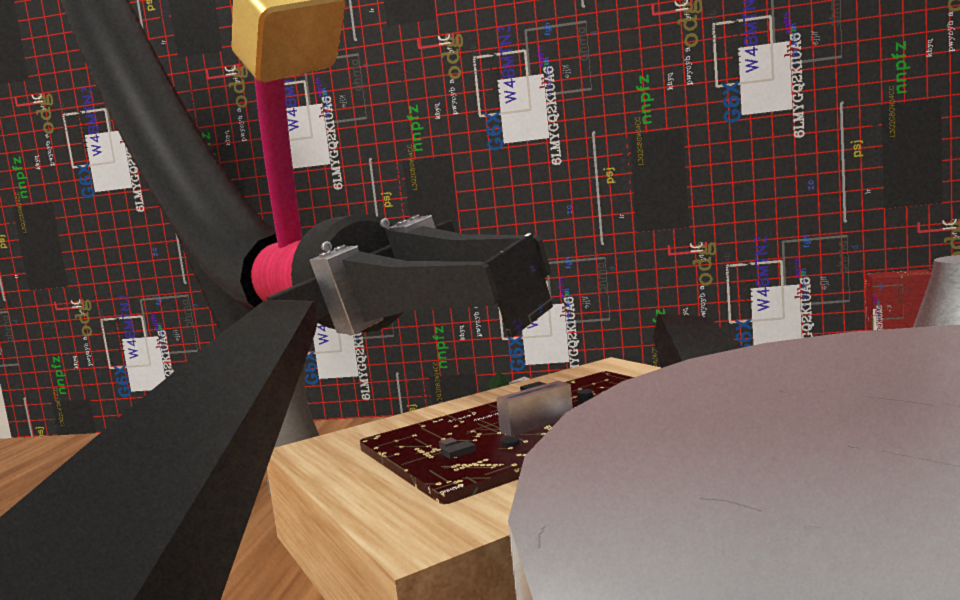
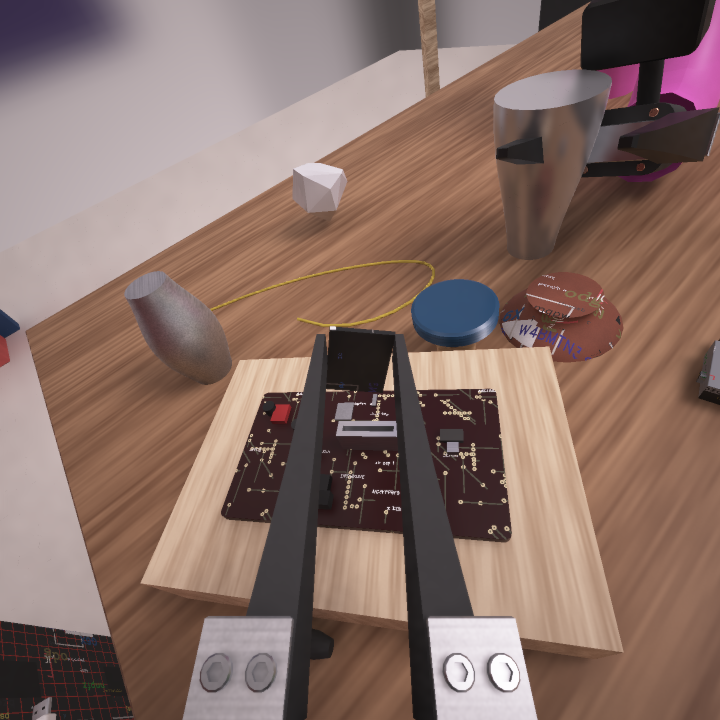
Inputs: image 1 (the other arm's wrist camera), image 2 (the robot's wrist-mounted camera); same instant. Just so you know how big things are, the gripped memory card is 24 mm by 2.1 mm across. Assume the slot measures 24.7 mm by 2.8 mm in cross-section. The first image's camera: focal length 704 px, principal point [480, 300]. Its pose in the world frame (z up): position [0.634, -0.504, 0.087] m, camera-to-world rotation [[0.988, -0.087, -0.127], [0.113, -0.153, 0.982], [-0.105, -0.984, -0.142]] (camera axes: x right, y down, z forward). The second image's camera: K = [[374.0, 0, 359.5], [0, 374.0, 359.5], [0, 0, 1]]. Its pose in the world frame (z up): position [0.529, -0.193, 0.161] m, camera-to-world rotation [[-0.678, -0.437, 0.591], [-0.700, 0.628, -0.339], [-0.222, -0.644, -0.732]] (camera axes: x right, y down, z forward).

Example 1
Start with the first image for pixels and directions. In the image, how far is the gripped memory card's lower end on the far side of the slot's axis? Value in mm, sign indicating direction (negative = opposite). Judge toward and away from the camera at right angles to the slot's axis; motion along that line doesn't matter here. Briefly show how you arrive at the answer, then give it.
The first image: leading end at [531, 321], slot at [533, 390]
The second image: leading end at [354, 389], slot at [367, 428]
Let g be the gap along the axis, d the offset away from the first image's camera, and s the offset to the right in the first image
s ≈ 1.6 mm
In the first image it looks 26.2 mm out along the axis: 0.96 g + 0.27 d = 26.2
In the second image it looks 0.9 mm across the axis (right is positive): -0.87 d - 0.49 s = 0.9
Solving: g = 27.8 mm, d = -1.9 mm
Answer: -1.9

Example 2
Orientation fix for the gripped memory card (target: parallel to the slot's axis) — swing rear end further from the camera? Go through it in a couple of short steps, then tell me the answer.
If it were straight, the gripped memory card would be seen about 80° from end-on
It's seen about 63° from end-on
Its rear end leans 80 - 63 = 17° nearer to the camera, so its leading end points further from the camera
Answer: Yes

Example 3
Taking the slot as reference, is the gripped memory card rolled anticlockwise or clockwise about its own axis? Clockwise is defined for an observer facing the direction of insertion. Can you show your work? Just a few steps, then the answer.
Across its leading end, its midline runs from [510, 337] to [551, 306]
Matched to the slot, that would run from [507, 336] to [554, 307]
So it's rolled about 9° anticlockwise
Answer: Anticlockwise
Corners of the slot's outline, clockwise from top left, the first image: [505, 397], [556, 383], [561, 384], [509, 398]
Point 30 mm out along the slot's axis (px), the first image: [526, 315]
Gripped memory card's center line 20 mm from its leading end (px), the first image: [517, 276]
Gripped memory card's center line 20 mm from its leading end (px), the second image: [359, 354]
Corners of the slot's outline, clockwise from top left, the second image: [343, 425], [394, 426], [393, 431], [342, 430]
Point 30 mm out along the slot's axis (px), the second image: [352, 391]
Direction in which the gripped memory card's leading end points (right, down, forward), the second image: [-0.11, 0.72, 0.68]
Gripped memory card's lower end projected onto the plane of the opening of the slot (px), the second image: [367, 423]
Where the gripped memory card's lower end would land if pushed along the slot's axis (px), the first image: [538, 391]

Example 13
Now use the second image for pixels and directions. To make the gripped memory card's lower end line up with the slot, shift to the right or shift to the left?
Left

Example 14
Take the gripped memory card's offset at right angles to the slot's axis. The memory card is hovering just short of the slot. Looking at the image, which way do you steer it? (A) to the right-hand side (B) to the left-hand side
B
